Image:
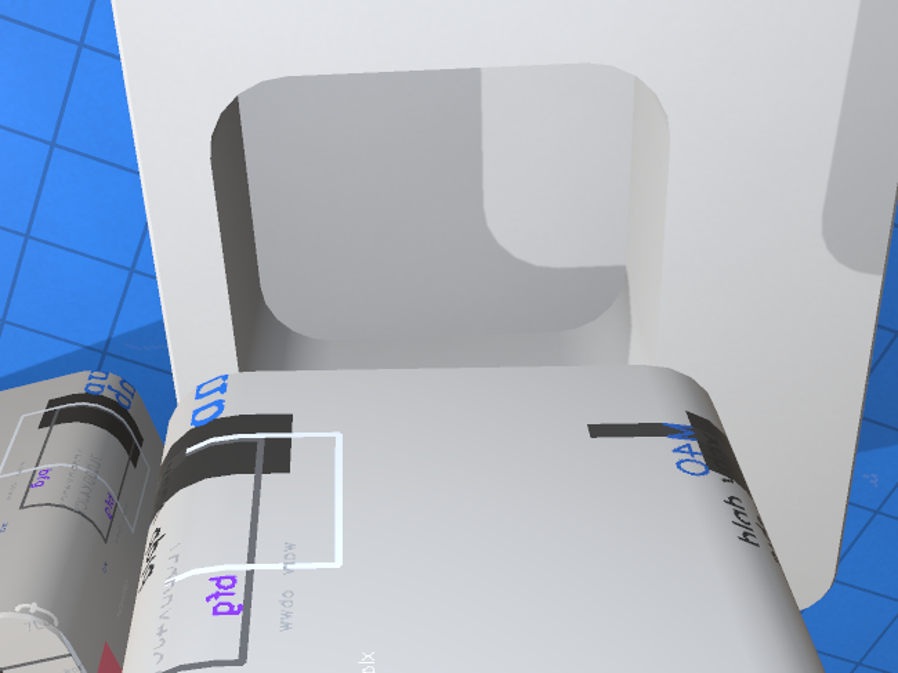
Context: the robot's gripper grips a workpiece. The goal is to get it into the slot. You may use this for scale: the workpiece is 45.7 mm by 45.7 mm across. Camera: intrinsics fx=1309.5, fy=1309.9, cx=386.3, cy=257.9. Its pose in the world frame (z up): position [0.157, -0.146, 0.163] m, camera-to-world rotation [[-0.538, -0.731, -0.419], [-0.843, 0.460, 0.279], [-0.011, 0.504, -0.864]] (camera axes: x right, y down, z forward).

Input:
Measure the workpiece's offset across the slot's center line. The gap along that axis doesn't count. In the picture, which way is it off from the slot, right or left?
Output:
left
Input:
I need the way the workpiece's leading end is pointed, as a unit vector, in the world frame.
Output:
[0.02, 0.04, -1.00]
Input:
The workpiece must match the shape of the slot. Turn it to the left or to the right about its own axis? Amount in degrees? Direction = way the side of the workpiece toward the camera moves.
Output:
3° left
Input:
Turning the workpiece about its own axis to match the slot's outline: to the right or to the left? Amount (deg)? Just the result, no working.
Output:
3° left
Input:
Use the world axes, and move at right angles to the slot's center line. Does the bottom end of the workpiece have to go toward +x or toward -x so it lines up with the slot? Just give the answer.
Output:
+x
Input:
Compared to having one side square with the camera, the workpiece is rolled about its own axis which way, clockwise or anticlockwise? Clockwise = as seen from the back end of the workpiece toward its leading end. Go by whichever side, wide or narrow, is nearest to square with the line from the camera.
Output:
clockwise
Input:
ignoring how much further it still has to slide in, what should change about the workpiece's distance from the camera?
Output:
make it closer
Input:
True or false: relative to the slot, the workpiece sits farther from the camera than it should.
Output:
True
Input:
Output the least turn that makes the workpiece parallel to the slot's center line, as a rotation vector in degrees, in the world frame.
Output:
[-2, 1, 0]
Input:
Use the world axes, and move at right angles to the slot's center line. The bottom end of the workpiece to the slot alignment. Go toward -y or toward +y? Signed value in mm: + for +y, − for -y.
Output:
-3.4
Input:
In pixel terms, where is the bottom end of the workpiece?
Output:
(439, 576)
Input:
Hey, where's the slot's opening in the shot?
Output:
(443, 273)
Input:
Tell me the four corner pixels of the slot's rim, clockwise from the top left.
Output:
(199, 80), (675, 58), (651, 438), (249, 452)
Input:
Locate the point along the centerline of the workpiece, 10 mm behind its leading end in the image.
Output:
(447, 662)
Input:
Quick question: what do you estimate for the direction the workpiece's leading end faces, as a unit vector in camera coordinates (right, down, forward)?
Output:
[-0.03, -0.50, 0.87]
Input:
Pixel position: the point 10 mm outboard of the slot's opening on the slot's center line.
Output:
(445, 319)
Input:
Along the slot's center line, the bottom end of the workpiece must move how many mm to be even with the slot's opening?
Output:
46.0 mm
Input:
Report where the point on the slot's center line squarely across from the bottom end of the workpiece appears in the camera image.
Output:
(457, 542)
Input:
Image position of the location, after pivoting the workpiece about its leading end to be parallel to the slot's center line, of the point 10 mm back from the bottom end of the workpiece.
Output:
(442, 663)
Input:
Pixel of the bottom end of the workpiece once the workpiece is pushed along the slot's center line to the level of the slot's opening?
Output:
(430, 302)
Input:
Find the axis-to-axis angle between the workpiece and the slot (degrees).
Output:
2
